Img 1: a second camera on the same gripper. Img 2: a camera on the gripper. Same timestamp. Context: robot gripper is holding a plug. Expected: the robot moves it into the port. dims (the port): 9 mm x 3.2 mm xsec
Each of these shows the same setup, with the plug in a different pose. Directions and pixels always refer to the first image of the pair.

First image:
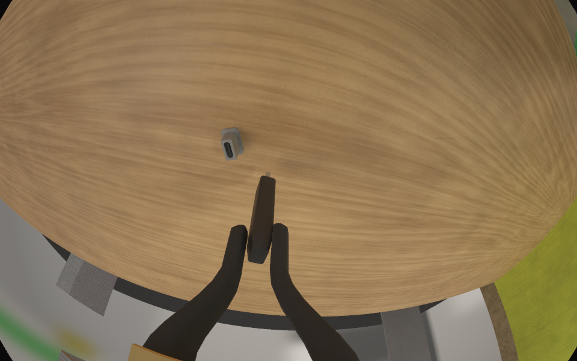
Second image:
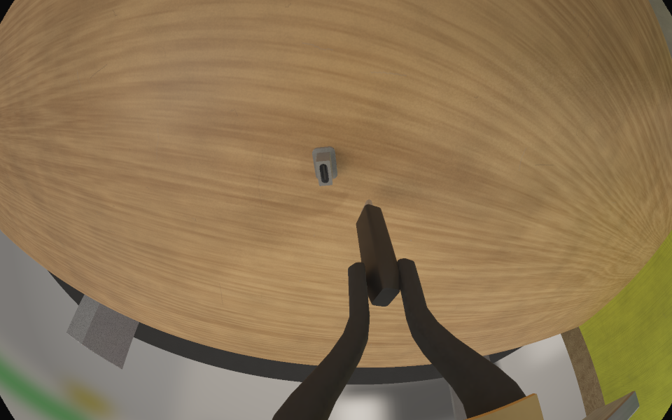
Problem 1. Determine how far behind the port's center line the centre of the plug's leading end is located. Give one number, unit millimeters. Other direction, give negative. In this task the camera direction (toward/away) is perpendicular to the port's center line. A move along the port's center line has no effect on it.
9

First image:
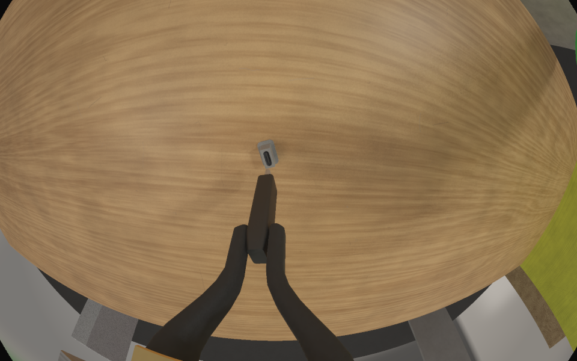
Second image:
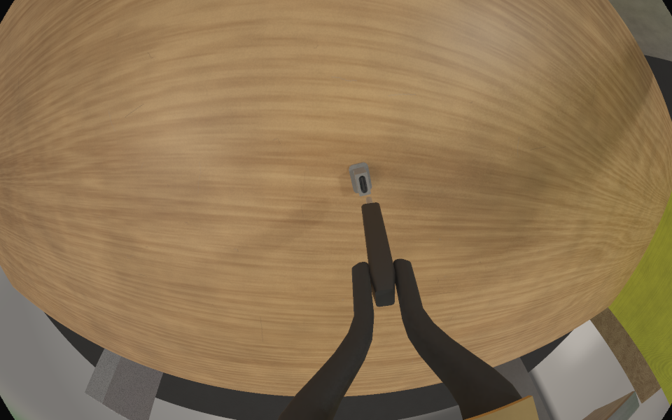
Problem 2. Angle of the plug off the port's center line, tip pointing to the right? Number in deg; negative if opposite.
3.2
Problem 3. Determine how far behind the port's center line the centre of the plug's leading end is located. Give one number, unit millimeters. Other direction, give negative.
4

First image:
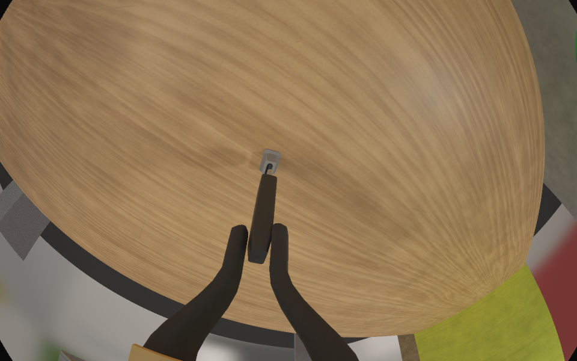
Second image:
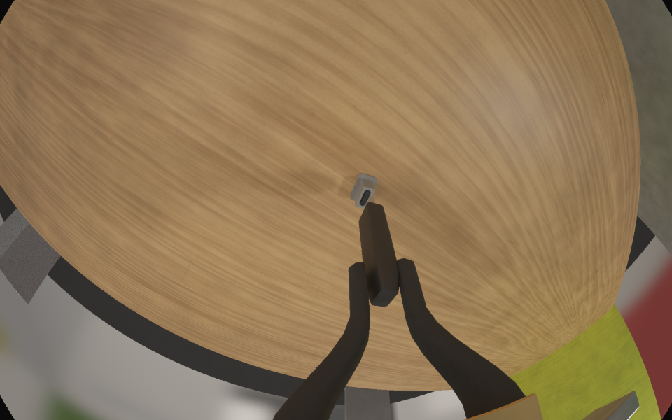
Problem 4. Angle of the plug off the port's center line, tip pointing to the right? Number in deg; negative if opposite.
0.0
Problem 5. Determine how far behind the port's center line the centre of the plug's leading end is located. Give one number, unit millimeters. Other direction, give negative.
-2

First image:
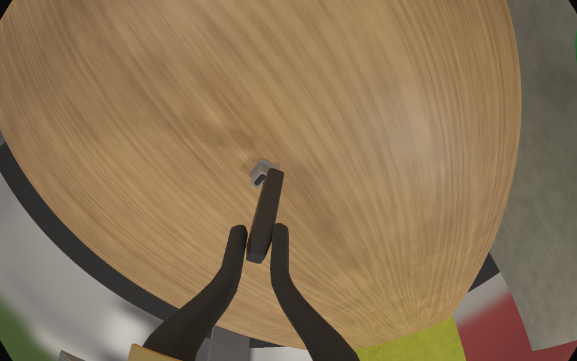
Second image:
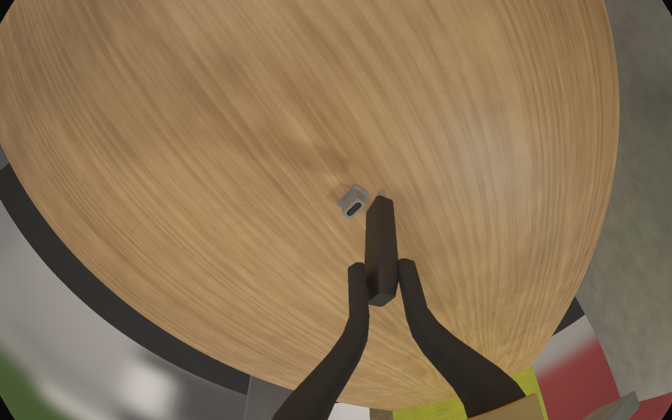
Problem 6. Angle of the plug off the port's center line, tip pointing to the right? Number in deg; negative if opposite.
4.3
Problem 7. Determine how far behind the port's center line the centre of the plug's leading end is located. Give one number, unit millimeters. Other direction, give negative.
-13

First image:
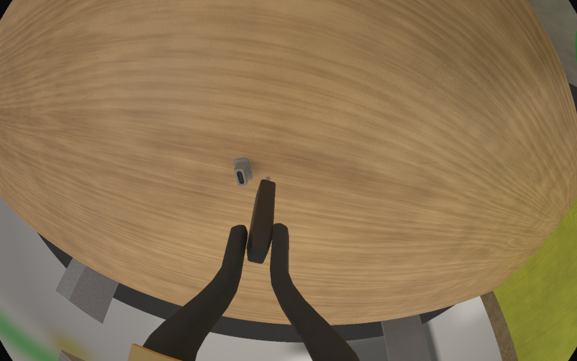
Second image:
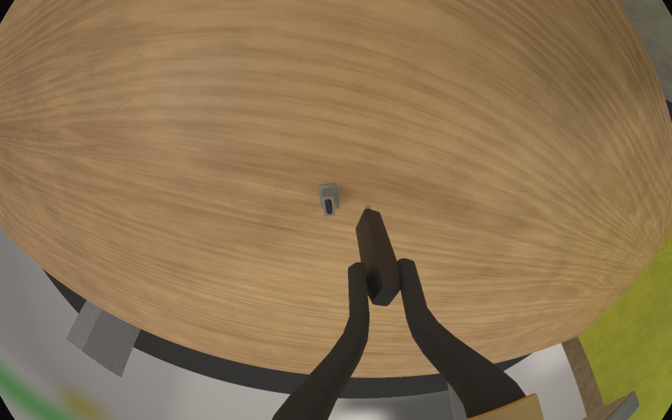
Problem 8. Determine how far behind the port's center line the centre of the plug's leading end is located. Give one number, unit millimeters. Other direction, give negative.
-9

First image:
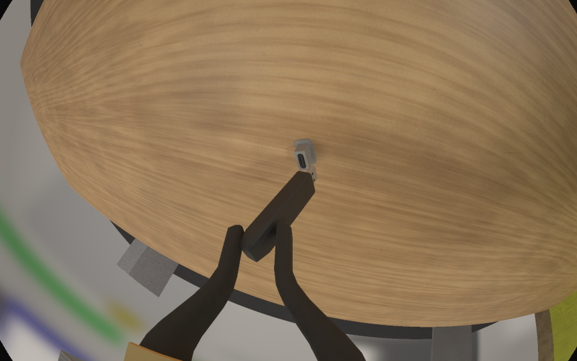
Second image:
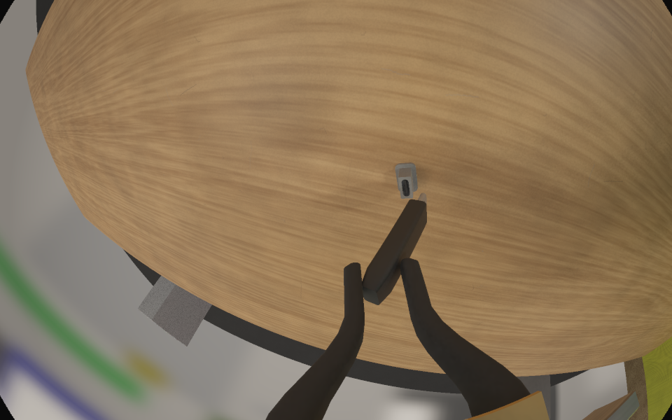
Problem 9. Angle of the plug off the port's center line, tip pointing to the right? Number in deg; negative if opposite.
15.2
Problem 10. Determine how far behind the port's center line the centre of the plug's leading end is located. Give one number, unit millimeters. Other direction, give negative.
-3
